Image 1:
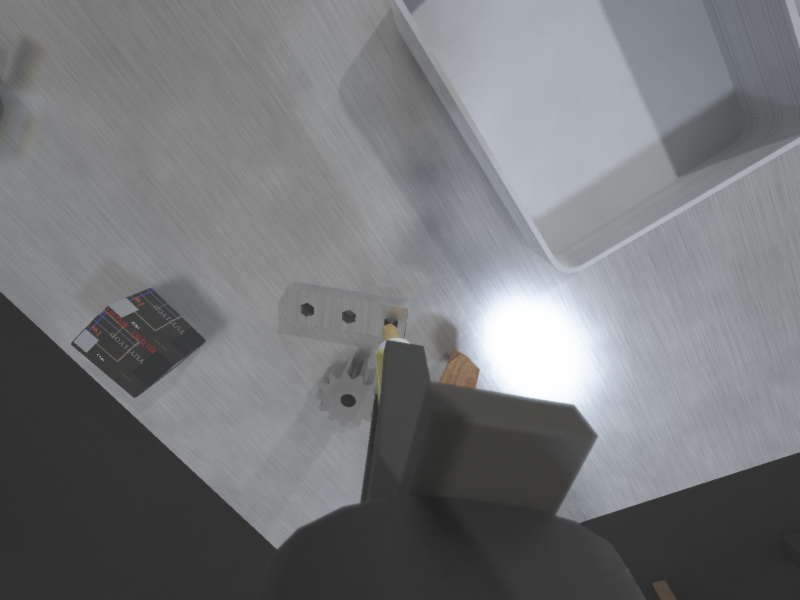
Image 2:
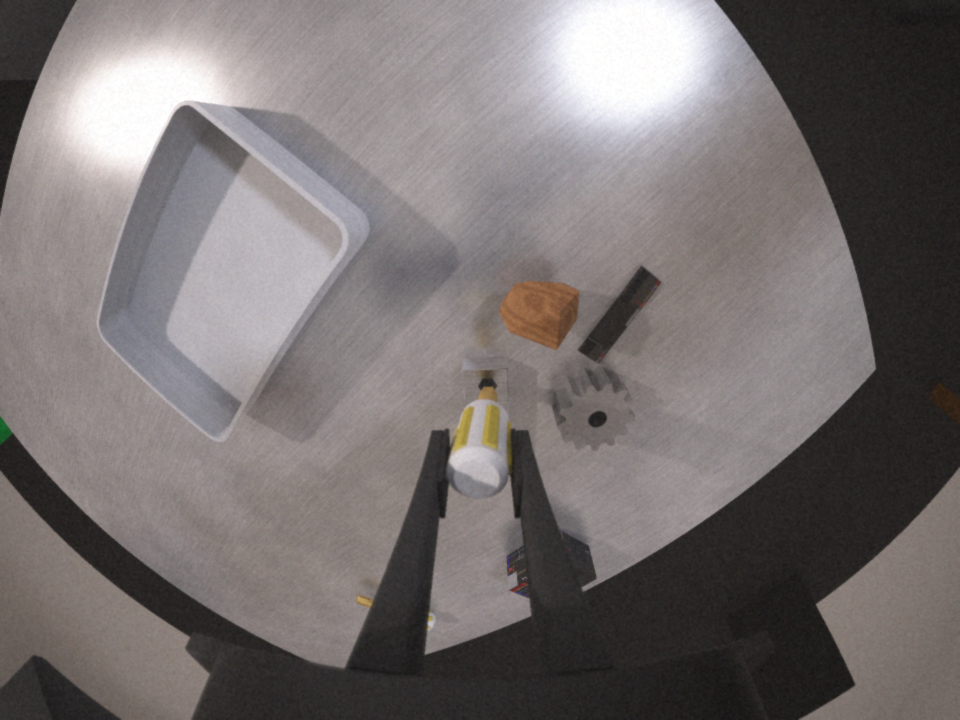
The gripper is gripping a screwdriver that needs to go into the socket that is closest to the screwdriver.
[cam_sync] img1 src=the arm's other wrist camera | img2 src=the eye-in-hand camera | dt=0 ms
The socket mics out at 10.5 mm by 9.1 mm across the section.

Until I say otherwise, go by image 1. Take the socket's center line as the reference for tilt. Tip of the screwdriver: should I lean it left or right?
Right.
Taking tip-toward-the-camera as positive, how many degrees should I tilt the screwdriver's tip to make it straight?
5 degrees
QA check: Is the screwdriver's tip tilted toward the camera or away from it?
The tip is tilted 5° away from the camera.
